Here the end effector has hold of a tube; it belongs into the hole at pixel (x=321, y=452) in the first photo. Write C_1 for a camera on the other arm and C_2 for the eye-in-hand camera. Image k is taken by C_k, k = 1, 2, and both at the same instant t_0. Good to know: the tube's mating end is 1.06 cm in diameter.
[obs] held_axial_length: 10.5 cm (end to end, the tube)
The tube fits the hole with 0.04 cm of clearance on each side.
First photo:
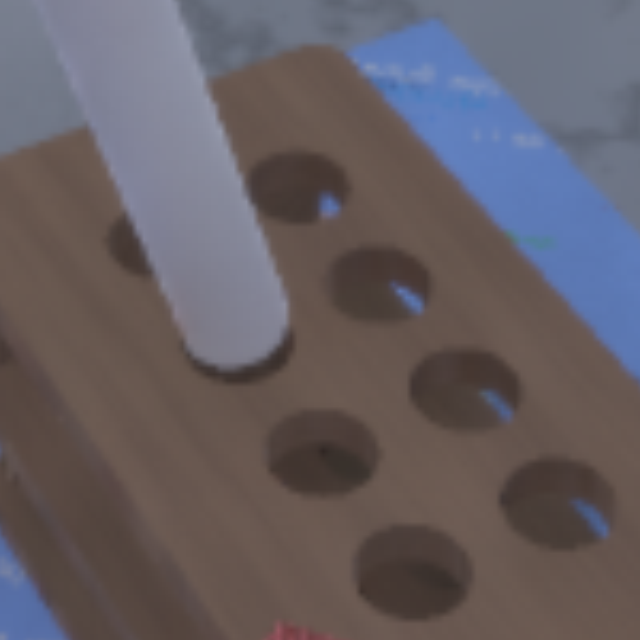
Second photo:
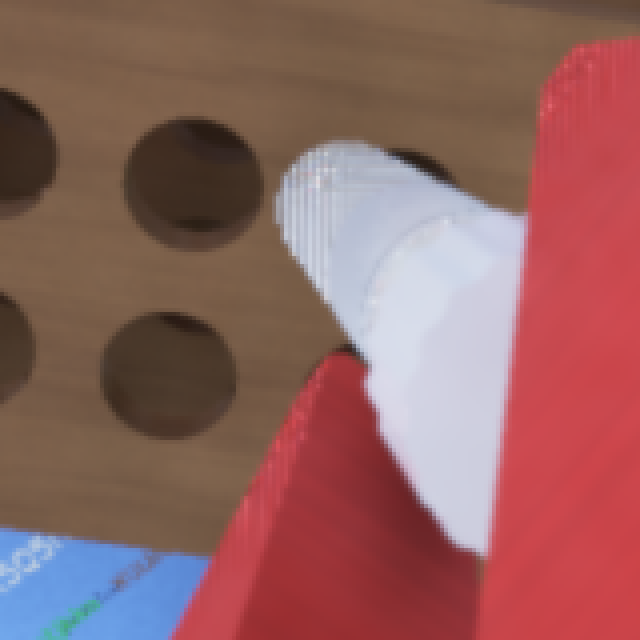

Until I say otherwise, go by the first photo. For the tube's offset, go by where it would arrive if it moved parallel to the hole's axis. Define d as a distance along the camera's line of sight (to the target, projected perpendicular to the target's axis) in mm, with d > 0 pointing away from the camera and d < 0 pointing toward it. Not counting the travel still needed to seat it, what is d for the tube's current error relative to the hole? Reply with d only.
9.6

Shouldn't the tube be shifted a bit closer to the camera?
Yes

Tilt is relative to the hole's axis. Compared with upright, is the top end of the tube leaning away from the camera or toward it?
toward

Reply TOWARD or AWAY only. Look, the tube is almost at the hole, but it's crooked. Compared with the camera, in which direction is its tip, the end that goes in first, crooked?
AWAY

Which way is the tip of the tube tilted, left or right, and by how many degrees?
Right, 15 degrees

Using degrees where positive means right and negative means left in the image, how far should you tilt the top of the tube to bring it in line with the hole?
15°

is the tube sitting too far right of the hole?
no

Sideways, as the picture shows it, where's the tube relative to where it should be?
Too far left

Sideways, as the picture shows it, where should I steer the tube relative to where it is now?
Further right
